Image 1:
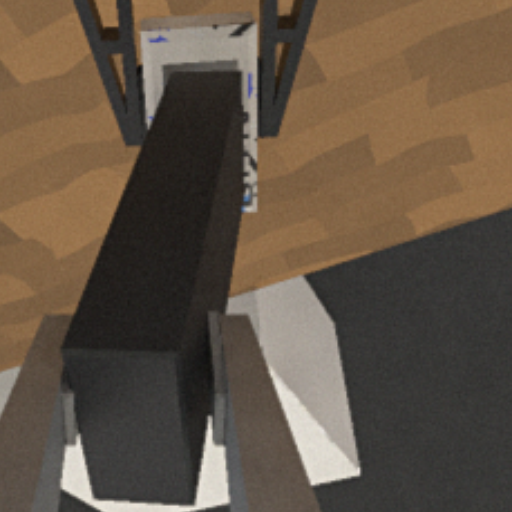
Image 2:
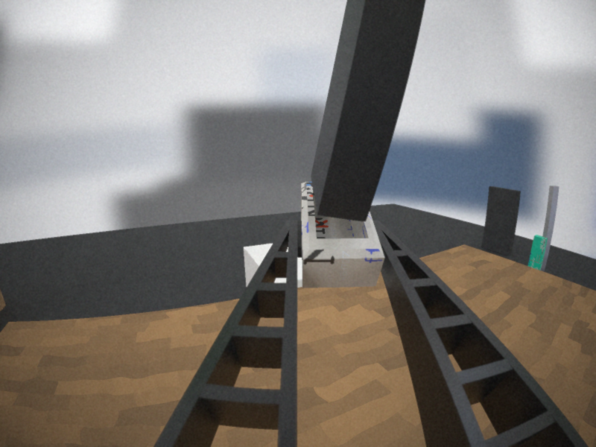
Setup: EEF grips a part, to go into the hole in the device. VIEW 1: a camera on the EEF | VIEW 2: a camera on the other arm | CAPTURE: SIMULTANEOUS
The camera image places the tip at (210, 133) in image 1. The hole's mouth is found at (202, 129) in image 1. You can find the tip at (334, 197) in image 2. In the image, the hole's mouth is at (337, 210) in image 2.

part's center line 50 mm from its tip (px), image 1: (183, 236)
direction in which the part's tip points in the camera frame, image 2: [-0.17, 0.83, 0.53]
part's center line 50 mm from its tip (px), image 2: (366, 69)
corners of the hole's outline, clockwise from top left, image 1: (161, 64), (237, 59), (239, 189), (169, 194)
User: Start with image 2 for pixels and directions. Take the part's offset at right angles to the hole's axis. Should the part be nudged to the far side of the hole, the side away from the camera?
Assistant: Yes
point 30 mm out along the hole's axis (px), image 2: (344, 141)
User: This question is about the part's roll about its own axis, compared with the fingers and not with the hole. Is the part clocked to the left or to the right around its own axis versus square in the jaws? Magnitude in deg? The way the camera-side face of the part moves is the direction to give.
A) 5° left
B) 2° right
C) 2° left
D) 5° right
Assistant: D
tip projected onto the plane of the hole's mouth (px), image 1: (208, 125)
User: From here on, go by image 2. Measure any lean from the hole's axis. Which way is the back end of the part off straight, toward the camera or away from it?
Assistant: Away from the camera, by 8°.
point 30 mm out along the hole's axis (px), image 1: (208, 170)
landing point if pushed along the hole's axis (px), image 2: (333, 211)
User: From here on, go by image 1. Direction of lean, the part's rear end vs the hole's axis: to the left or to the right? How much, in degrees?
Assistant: left, 10°
